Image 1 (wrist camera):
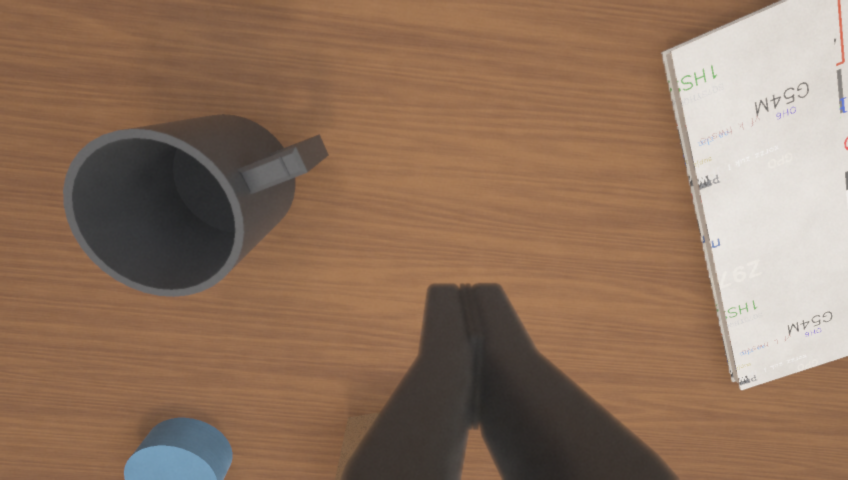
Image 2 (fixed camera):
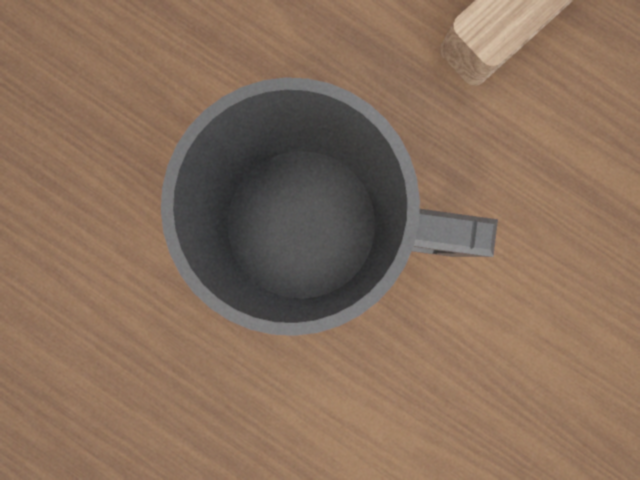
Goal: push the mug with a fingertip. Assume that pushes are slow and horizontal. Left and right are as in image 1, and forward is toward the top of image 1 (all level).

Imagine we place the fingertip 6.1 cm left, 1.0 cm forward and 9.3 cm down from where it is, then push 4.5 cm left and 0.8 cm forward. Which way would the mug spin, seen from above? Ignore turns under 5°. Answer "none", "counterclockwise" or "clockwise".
counterclockwise

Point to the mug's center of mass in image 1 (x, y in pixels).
(216, 188)
